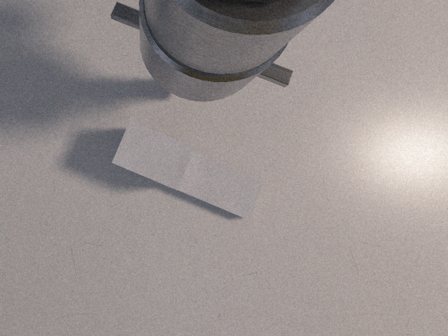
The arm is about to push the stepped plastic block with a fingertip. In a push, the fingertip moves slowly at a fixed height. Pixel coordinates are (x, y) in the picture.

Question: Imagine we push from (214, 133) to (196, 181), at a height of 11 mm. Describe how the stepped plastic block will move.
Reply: It slides, and turns clockwise by about 30° (seen from above).

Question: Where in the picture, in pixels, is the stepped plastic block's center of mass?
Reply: (171, 164)

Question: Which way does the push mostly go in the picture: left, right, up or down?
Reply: down
